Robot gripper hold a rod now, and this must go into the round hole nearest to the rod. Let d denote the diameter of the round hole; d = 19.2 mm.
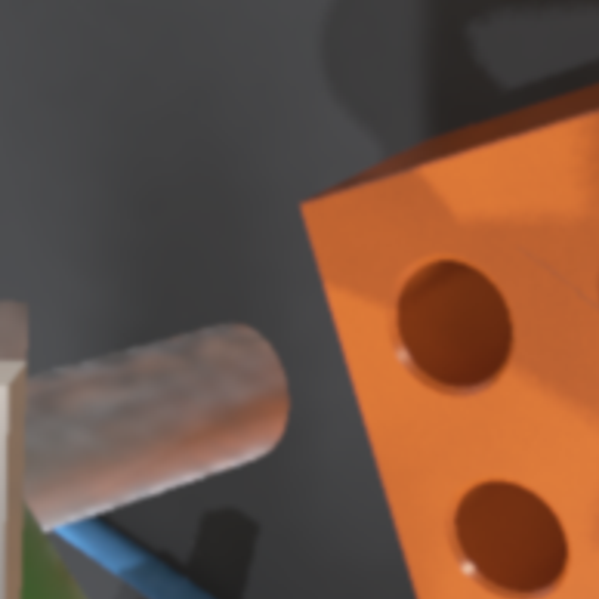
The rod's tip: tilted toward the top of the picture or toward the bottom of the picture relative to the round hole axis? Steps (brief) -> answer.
Tip at [248, 388]
30 mm back along its center line: [58, 447]
If it were straight, that would be at [71, 491]
The difference has a component of 44.0 px toward the top of the picture
At about 8.93 px/mm, that's 44.0 / 8.93 = 4.9 mm
Its tail end leans asin(4.9 / 30) = 9° that way, so its tip points toward the bottom of the picture
So: down
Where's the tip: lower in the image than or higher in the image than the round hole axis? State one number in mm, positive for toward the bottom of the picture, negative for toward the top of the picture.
-6.6
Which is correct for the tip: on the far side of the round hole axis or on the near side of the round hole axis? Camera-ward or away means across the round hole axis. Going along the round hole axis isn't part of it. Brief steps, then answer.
Tip at [248, 388], round hole at [448, 327]
Gap along the axis ≈ 45.0 mm
Pushed straight in, it lands at [464, 263]
Its miss has a component of 45.1 px to the near side
Scale that way ≈ 6.02 px/mm
Offset = 45.1 / 6.02 = 7.5 mm
So: near side
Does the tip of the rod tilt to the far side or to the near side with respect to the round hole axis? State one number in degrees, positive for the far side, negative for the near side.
+3
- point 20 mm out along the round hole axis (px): [361, 380]
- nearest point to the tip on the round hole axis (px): [239, 454]
